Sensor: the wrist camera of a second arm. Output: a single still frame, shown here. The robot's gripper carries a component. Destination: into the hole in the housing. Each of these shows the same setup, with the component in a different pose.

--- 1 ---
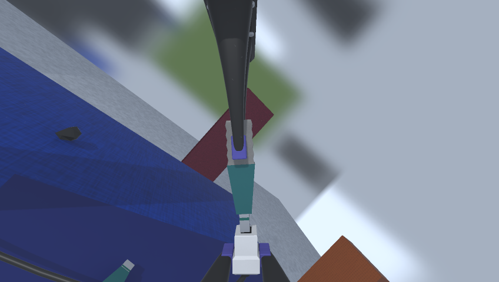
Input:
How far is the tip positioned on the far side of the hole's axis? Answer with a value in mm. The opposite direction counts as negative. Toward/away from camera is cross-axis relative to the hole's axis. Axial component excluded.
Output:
-3.6
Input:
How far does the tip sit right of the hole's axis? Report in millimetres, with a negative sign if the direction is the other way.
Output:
-0.7
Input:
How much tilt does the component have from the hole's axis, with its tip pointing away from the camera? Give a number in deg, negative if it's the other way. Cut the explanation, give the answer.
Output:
0
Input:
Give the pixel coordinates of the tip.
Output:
[245, 229]

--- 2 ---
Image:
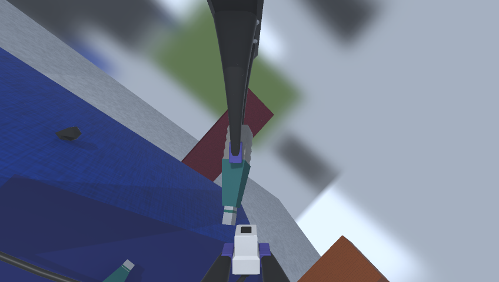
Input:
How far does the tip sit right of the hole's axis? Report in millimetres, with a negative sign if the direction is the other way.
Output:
-12.8
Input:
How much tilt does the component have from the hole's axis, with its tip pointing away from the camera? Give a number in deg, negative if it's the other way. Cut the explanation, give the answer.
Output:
-20
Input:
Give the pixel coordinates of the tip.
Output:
[228, 224]

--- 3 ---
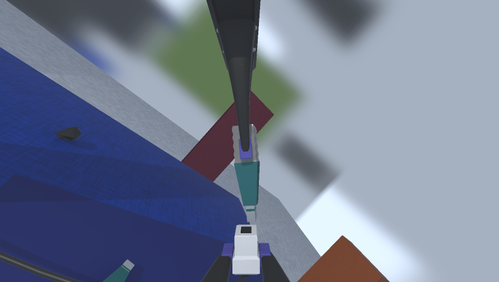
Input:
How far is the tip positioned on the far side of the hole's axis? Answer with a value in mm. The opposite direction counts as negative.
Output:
+15.9
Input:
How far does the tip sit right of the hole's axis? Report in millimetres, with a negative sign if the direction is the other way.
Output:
+4.8
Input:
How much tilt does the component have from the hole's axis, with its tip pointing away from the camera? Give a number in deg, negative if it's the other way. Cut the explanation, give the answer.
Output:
-5
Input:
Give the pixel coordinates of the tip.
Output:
[252, 220]

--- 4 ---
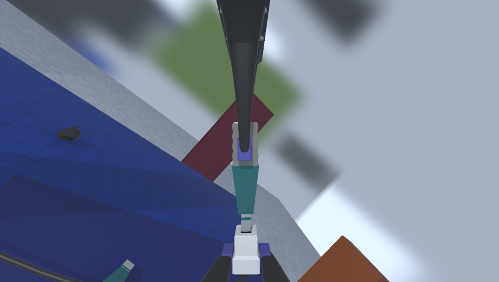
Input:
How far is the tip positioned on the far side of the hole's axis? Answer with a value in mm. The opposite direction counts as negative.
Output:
0.0
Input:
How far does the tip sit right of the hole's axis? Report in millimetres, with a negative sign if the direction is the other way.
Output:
0.0
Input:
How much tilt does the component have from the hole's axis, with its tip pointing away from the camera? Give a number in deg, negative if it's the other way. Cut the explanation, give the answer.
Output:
0
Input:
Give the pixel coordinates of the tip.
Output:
[246, 228]
